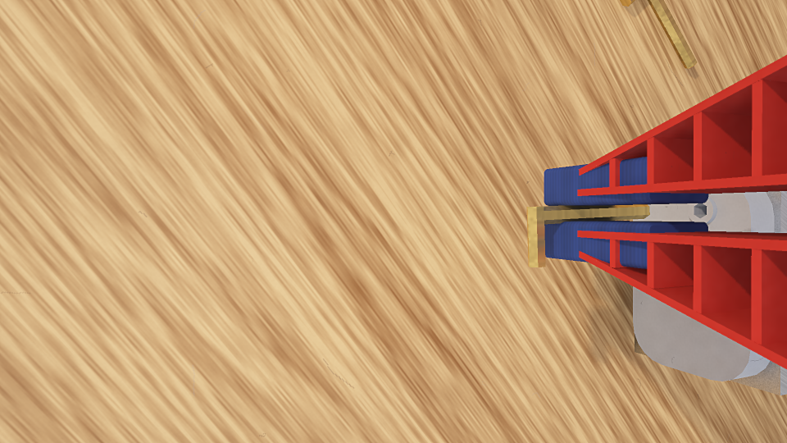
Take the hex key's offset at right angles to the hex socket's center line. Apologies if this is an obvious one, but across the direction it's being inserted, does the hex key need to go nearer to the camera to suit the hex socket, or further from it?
further

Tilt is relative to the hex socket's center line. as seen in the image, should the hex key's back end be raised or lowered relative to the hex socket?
it should be raised.

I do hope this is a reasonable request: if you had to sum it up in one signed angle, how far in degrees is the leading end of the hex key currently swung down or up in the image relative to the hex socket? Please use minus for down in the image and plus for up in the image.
+2°
